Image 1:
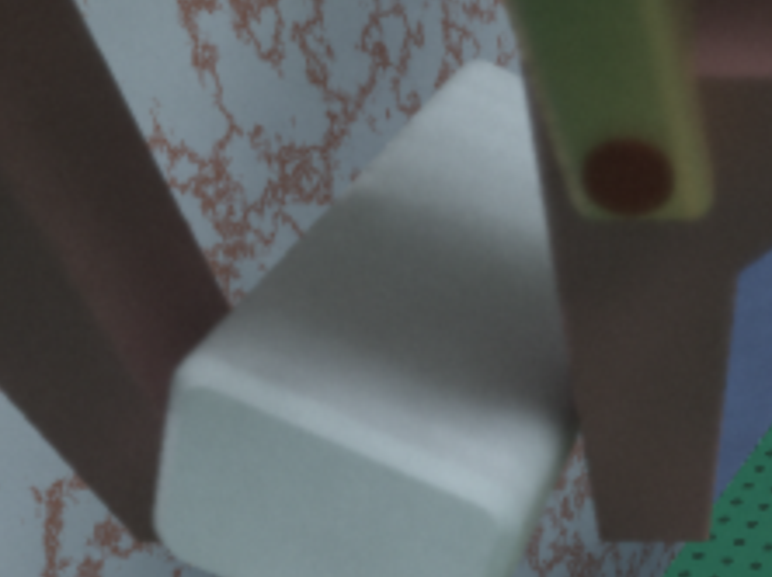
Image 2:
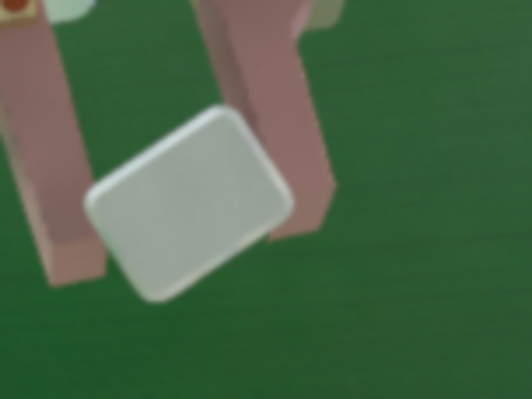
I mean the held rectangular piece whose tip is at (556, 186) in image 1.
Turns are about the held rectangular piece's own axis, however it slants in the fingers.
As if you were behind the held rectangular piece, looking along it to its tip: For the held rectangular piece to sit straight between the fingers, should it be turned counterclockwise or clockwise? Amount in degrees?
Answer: 22° counterclockwise
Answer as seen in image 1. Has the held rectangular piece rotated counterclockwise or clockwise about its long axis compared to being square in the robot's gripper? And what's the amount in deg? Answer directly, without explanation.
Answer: 22° clockwise
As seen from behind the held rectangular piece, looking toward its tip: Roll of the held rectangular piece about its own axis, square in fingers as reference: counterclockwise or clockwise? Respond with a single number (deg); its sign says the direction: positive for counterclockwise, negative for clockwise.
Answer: -22
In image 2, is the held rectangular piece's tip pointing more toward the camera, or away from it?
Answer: Toward
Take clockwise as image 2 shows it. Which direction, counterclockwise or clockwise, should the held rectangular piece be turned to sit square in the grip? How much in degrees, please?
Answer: 22° clockwise
